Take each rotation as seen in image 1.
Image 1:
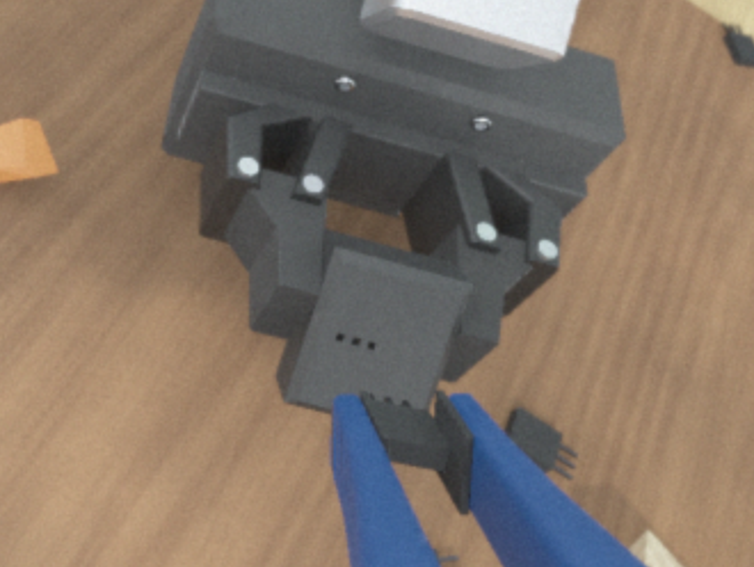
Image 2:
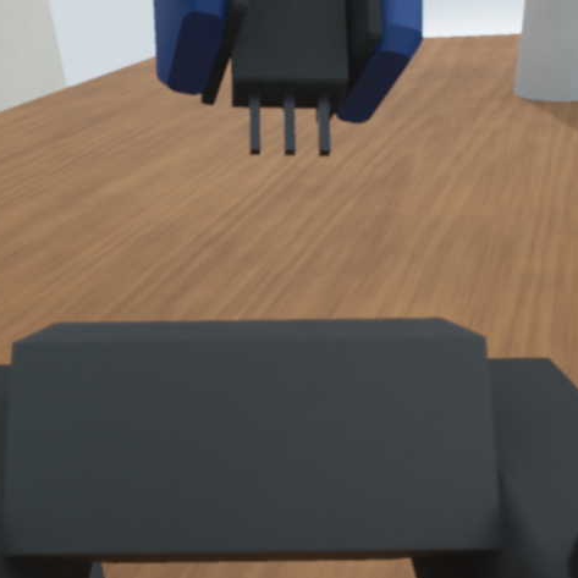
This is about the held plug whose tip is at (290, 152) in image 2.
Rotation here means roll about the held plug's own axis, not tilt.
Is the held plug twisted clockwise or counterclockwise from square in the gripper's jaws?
clockwise
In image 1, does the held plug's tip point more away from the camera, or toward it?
away
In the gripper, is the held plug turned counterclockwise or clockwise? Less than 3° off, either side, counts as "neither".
clockwise
